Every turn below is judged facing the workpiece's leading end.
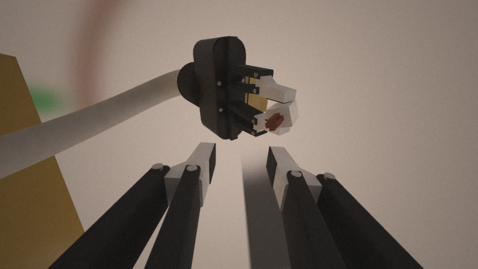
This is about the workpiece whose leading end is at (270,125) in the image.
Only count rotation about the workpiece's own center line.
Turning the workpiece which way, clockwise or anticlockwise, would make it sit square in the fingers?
Clockwise

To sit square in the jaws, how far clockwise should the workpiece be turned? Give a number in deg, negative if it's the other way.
19
